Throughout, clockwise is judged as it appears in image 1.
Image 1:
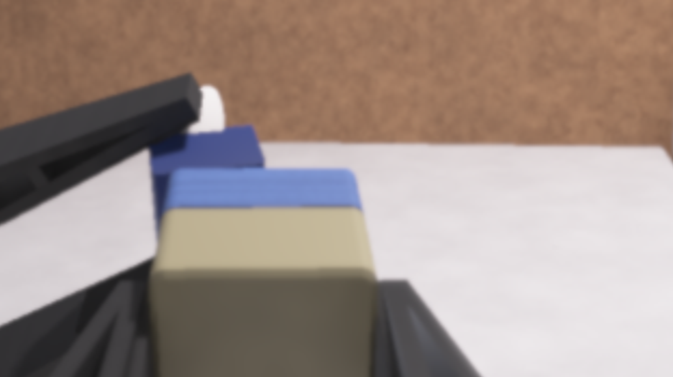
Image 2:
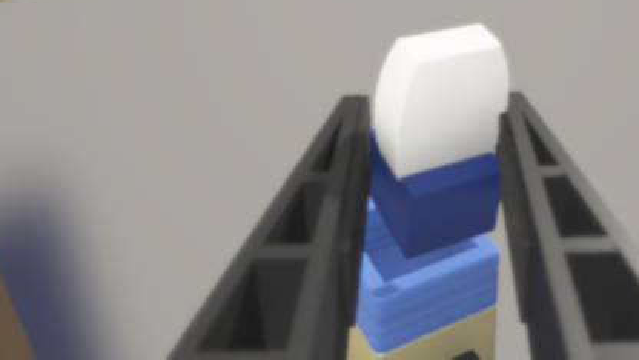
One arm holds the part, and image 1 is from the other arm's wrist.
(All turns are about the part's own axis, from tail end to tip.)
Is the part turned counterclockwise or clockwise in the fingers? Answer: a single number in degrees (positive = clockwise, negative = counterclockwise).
26
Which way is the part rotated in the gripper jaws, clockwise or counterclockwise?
Clockwise
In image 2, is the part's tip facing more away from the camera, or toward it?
Away
